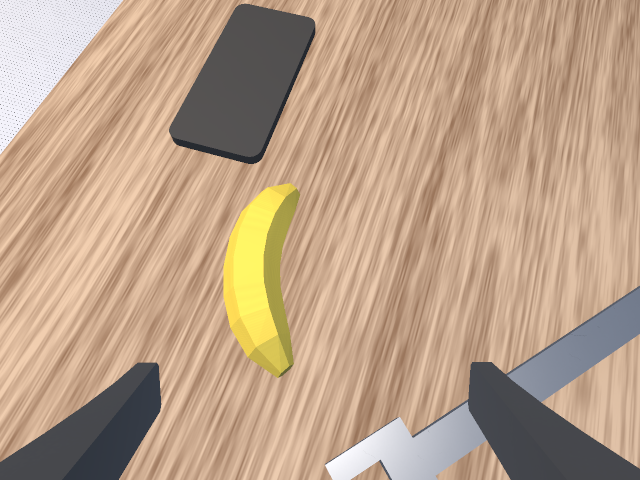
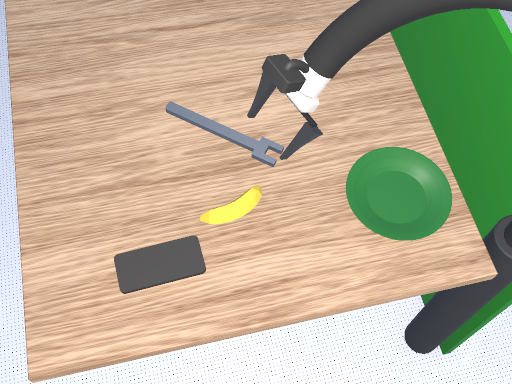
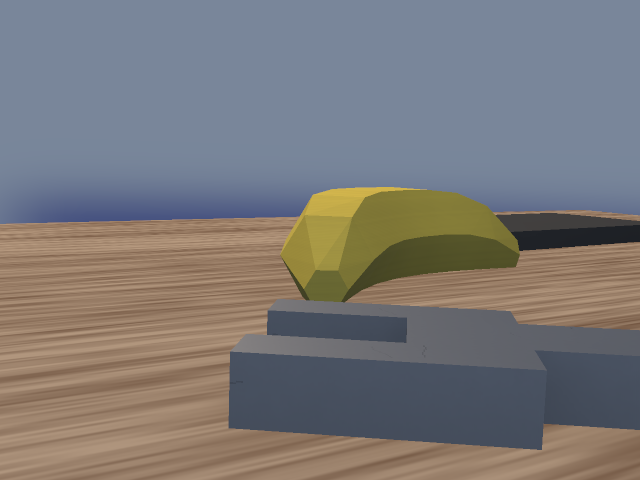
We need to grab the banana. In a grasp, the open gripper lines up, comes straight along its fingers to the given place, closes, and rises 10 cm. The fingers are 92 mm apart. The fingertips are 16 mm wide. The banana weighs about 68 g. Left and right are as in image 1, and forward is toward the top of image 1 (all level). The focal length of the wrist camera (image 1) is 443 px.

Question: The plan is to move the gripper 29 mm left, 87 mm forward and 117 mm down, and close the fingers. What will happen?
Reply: It's held firmly, and lifts cleanly.

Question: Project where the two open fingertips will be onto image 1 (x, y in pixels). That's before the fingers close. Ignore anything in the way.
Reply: [194, 260] and [343, 260]
